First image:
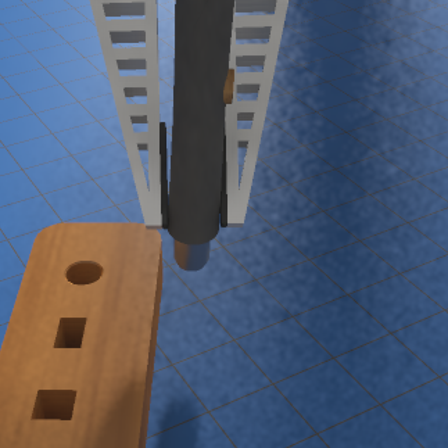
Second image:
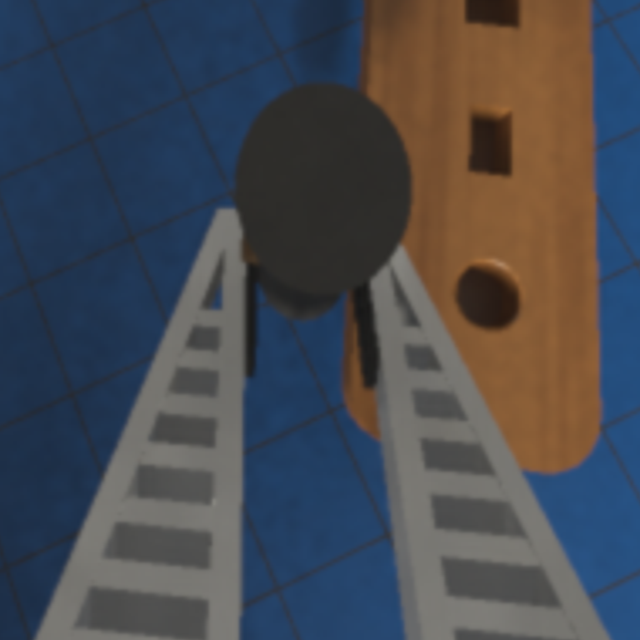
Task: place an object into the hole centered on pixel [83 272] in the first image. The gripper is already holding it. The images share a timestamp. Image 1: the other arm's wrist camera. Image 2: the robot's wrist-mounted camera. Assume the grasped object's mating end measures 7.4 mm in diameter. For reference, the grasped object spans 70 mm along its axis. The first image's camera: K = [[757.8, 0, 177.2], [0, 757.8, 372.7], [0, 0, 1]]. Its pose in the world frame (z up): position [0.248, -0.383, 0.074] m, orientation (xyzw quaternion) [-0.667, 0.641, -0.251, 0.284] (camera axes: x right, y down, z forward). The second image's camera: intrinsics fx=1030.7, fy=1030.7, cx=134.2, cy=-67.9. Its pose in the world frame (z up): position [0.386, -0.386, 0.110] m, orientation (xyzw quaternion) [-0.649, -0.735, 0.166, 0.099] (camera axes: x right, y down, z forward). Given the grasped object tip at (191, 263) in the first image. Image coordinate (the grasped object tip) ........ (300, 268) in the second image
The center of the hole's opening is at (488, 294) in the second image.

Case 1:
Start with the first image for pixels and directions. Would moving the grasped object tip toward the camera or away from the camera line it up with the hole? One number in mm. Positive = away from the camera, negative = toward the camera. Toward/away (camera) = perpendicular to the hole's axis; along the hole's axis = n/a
3.1
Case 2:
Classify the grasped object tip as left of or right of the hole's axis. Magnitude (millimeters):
Right, 22.9 mm
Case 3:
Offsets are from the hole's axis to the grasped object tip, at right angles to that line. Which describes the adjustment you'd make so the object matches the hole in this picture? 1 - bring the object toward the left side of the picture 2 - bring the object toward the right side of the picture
1
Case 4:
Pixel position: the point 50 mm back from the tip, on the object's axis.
(204, 16)
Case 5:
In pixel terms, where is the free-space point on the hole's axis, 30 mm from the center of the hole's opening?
(64, 144)
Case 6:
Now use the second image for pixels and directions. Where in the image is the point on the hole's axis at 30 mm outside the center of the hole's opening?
(566, 279)
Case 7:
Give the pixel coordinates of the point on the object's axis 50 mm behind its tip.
(312, 221)
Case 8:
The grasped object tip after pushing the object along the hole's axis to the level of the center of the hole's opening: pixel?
(298, 269)
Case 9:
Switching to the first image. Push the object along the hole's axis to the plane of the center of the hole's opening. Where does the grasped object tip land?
(191, 273)
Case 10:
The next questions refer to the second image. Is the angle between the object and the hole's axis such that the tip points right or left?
Right
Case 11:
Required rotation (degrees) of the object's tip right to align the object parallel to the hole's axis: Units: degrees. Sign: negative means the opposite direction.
-3.4
